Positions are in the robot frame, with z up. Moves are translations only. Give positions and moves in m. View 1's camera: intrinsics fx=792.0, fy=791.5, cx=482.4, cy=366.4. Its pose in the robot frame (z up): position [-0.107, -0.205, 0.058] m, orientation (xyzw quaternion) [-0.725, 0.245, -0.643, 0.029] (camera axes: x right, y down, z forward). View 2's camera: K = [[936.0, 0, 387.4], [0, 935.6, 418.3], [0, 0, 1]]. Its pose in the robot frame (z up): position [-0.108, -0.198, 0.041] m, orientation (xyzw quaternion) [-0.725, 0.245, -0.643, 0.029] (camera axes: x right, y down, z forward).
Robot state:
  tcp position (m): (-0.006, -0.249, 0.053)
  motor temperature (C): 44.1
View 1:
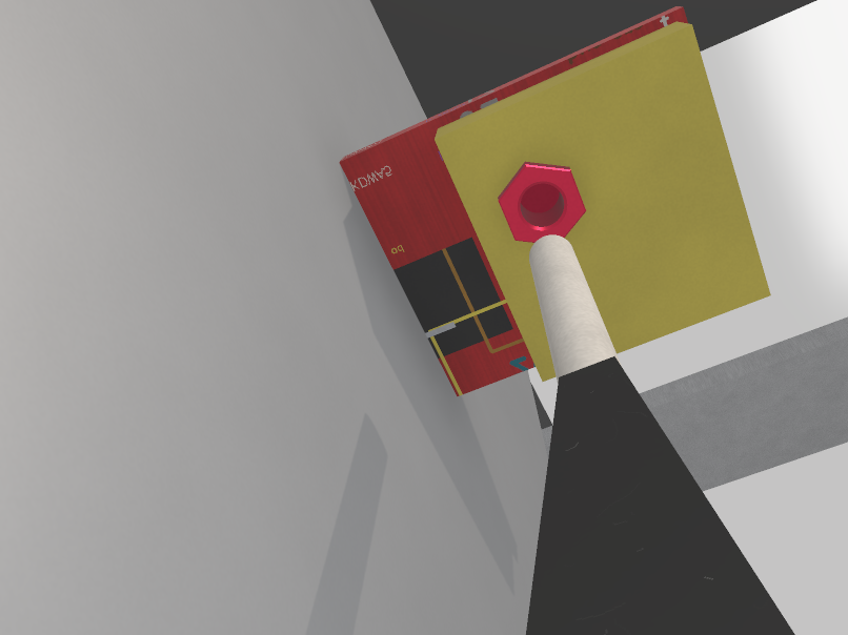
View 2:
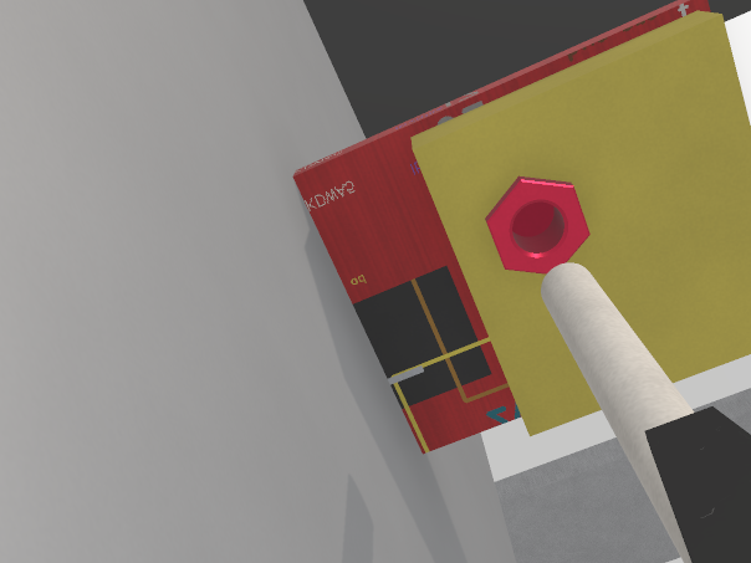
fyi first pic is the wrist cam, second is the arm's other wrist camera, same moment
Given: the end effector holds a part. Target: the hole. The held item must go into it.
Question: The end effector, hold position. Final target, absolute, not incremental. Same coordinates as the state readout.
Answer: (-0.006, -0.249, 0.053)
